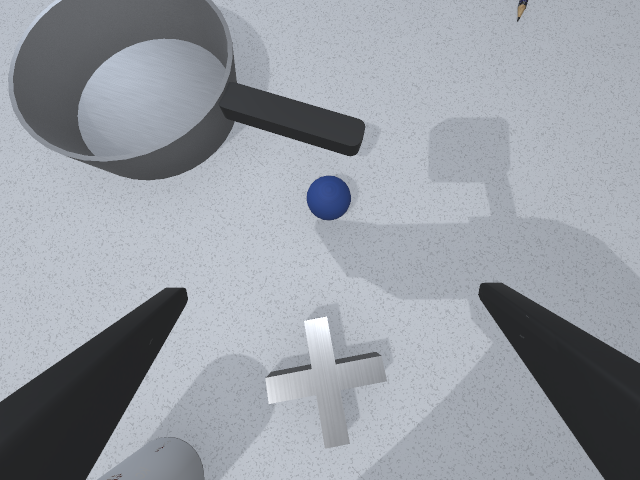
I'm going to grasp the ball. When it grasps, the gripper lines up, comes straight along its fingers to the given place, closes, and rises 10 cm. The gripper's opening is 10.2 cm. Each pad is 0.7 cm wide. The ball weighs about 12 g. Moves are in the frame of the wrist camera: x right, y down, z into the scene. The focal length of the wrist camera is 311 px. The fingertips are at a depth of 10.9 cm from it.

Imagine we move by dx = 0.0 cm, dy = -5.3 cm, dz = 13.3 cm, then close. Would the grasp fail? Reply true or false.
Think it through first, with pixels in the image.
Open fingertips: (260, 196) and (391, 193)
Their height above the table: 1.2 cm
Way in: clear.
The fingers overlap it by 2.4 cm from their tips.
Width at the pads: 3.3 cm
Once gripped, the pads press on it head-on.
Weight: about 12 g
Center of mass: (328, 198)
The pads can hold that.
Answer: false

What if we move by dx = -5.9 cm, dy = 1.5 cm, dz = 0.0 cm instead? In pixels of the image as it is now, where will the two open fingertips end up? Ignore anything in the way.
(19, 336) and (309, 332)
